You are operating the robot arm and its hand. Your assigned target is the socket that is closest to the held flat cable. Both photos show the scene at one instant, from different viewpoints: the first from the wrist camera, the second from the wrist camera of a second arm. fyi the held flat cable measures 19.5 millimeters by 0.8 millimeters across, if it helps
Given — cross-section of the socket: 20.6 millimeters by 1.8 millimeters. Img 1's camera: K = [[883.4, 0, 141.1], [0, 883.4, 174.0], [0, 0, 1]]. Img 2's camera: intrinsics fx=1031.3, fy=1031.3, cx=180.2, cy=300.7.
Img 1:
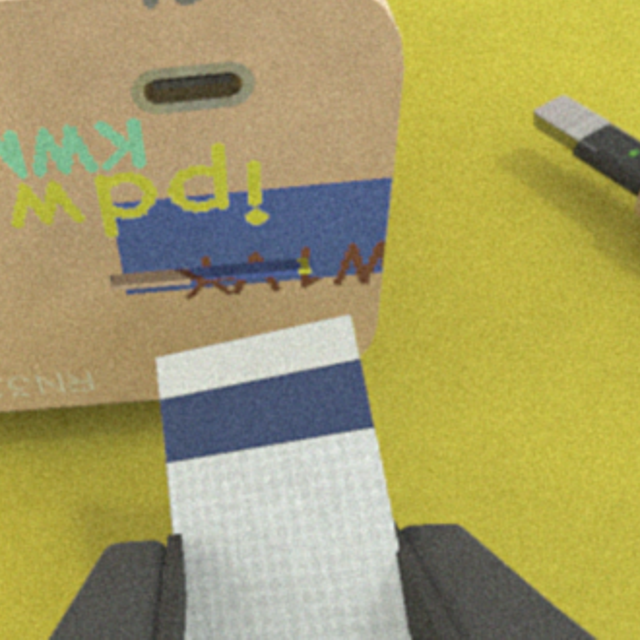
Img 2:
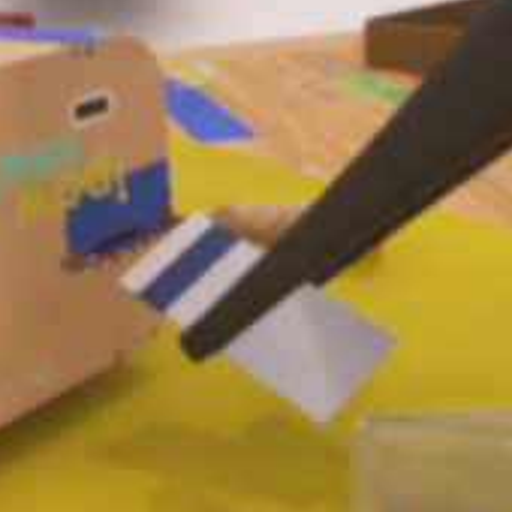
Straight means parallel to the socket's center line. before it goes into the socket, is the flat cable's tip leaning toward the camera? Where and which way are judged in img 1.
yes

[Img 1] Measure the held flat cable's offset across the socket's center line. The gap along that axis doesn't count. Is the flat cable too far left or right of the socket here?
right

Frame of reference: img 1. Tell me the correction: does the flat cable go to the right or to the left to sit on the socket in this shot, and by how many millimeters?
To the left, 3 millimeters

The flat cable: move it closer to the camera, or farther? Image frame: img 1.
Farther

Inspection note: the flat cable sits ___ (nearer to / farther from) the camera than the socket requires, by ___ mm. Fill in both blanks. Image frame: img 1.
Nearer to, 1 mm

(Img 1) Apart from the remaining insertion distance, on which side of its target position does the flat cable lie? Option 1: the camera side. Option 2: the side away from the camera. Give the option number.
1
